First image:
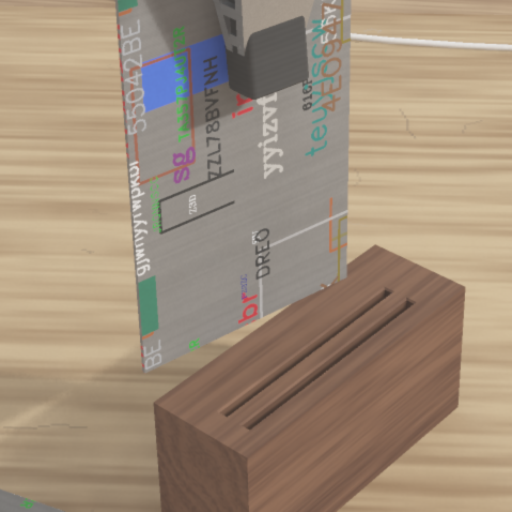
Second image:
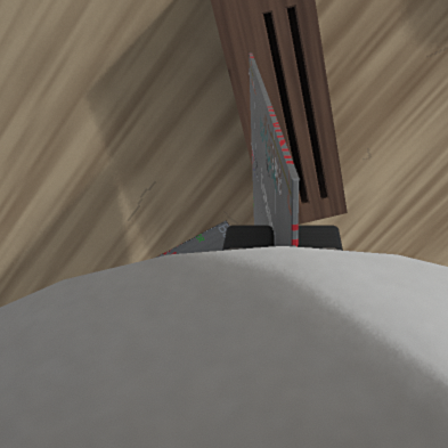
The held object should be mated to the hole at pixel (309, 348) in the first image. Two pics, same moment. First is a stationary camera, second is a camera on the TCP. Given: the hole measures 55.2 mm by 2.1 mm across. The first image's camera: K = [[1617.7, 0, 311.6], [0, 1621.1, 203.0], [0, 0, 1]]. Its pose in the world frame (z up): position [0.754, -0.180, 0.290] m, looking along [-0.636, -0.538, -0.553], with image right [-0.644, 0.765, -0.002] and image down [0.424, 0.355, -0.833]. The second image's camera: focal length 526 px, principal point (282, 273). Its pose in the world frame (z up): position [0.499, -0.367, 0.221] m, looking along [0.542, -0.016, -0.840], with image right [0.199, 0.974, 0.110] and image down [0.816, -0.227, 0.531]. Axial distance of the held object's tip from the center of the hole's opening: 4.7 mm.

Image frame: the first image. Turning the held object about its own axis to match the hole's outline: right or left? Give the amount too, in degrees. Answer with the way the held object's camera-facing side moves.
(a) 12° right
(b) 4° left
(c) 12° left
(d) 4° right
a
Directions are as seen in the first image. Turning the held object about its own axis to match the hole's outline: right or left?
right
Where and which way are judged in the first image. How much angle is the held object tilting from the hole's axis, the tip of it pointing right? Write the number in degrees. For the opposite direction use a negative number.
0
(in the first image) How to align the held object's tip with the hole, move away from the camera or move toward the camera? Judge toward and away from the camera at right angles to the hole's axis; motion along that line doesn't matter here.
toward
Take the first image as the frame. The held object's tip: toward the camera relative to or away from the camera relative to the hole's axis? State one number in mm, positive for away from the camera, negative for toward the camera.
3.2
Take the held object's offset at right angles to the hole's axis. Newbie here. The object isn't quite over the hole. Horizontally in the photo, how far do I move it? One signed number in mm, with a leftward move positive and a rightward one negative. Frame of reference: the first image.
-13.1 mm
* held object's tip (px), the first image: (248, 323)
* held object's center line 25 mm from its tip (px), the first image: (246, 227)
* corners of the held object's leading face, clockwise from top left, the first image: (148, 369), (339, 278), (341, 280), (150, 371)
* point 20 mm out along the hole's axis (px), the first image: (309, 273)
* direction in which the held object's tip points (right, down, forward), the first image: [0.00, 0.83, 0.56]
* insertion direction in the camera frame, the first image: [0.00, 0.83, 0.55]
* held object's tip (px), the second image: (253, 153)
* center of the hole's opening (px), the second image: (287, 117)
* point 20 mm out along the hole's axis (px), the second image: (297, 140)
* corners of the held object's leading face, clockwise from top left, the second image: (248, 58), (252, 58), (257, 233), (254, 233)
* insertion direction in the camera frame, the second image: [-0.11, -0.53, 0.84]
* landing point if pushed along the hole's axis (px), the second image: (252, 148)
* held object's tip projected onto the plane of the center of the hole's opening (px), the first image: (249, 340)
